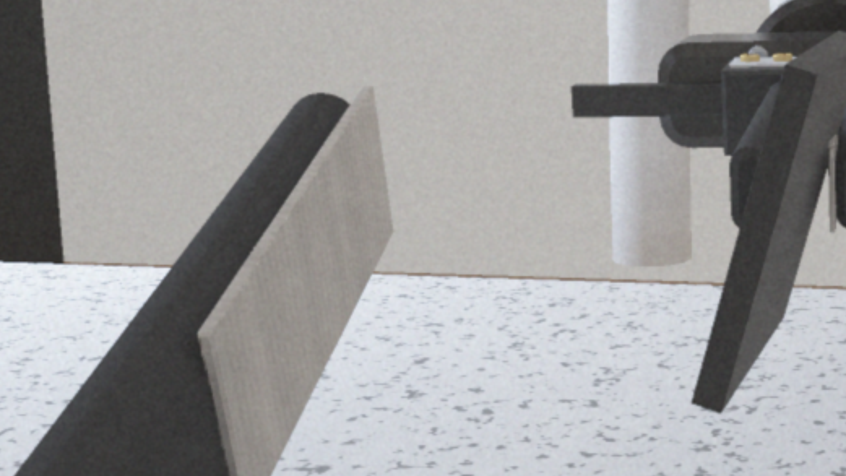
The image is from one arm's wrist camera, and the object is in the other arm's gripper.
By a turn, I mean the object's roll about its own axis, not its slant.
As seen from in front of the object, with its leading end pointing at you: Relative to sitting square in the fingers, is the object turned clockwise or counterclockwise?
Clockwise
